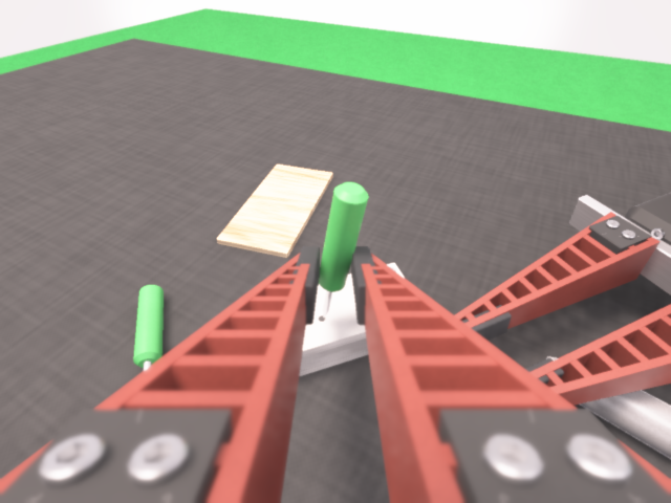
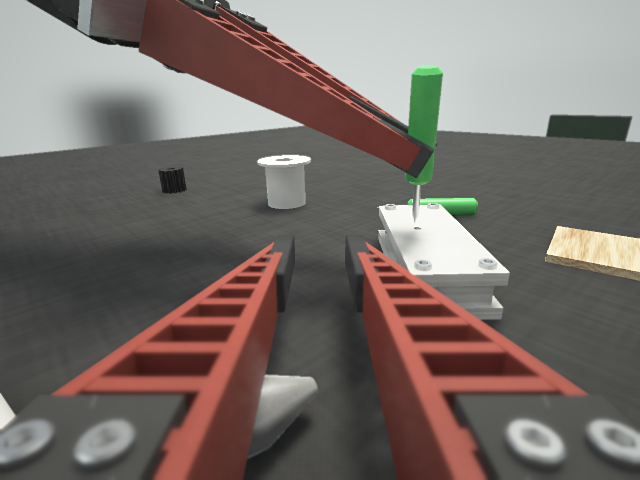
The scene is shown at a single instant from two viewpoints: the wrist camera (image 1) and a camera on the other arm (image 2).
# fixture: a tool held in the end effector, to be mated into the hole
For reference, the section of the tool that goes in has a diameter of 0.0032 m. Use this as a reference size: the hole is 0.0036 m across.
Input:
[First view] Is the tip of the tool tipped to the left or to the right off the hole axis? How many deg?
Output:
left, 9°
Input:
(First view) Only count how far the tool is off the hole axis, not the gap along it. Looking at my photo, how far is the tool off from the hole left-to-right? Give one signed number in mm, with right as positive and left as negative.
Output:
+1.0 mm
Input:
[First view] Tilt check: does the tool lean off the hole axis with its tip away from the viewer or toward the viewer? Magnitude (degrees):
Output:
toward, 1°
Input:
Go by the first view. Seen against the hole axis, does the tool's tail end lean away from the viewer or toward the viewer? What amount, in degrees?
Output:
away, 1°
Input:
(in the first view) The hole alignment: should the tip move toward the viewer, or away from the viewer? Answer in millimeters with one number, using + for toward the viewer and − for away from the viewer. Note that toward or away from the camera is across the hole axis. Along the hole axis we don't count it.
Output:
-1.4
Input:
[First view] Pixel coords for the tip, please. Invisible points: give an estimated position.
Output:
(323, 317)
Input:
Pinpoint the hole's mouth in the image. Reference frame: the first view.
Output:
(321, 318)
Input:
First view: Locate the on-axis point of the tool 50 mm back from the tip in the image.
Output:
(343, 227)
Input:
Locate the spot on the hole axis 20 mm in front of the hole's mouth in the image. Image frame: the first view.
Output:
(320, 288)
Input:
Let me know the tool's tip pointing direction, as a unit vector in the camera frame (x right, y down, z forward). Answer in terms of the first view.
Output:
[-0.16, 0.75, 0.65]
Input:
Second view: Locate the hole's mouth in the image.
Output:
(417, 228)
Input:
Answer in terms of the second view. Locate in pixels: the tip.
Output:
(414, 223)
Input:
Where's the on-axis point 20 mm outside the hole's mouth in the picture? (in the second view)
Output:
(420, 186)
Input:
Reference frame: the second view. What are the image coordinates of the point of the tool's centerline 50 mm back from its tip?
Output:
(424, 111)
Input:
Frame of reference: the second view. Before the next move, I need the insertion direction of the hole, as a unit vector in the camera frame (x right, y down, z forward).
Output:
[0.03, 0.93, 0.38]
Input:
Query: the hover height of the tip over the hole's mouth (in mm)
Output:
2.9 mm
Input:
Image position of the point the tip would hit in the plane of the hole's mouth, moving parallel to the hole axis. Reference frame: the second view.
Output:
(414, 228)
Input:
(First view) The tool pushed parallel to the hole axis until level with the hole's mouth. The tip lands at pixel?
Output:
(324, 321)
